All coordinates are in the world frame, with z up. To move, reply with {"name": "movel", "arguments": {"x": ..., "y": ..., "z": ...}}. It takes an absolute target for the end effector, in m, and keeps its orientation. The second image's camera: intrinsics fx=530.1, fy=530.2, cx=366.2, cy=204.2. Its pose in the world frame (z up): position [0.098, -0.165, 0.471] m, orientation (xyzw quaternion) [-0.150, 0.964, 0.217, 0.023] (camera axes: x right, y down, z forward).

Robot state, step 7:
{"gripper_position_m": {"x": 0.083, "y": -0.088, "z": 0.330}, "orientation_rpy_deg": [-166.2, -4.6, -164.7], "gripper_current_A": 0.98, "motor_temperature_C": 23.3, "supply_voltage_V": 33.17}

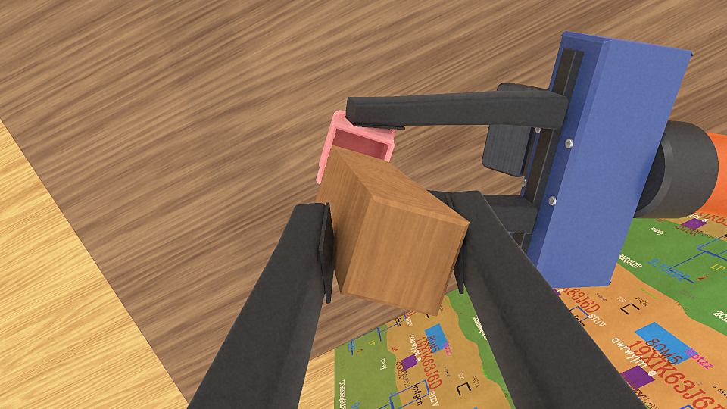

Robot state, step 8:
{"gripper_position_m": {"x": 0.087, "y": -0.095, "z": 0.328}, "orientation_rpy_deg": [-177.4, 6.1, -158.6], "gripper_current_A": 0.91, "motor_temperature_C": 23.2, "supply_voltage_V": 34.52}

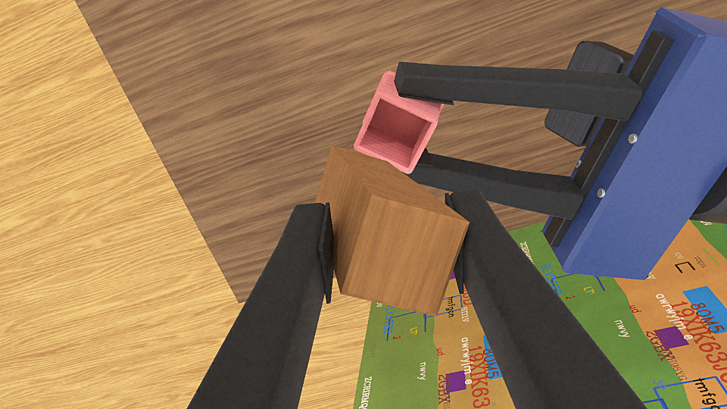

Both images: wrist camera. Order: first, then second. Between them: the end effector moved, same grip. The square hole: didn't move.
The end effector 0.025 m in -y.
{"name": "movel", "arguments": {"x": 0.087, "y": -0.120, "z": 0.328}}
